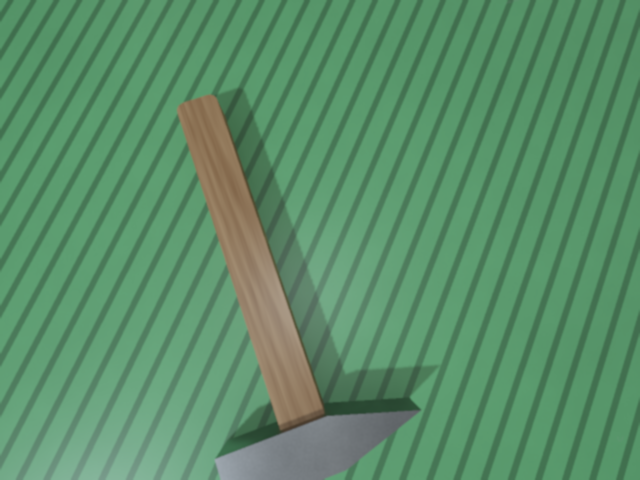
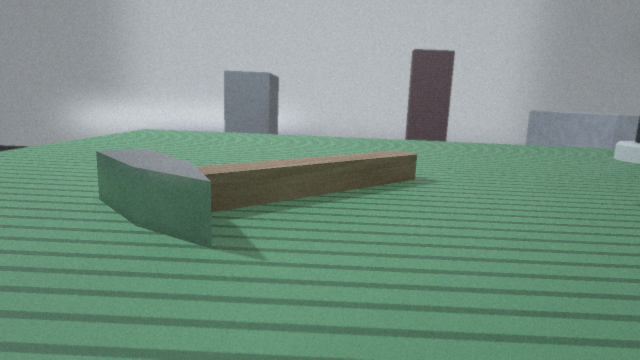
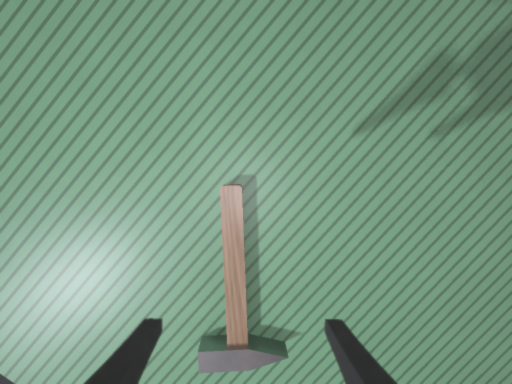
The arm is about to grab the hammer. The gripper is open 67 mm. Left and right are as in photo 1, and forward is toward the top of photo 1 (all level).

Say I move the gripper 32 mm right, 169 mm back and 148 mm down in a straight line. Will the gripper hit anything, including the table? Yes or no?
No
